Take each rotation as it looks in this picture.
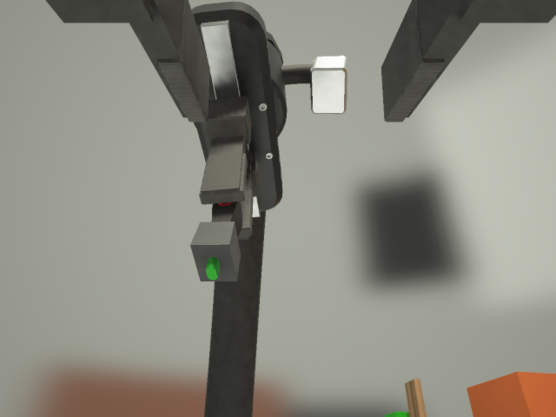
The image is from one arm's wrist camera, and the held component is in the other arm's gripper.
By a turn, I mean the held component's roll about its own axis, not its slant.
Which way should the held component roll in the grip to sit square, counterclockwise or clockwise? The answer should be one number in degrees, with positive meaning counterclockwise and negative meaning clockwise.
+1
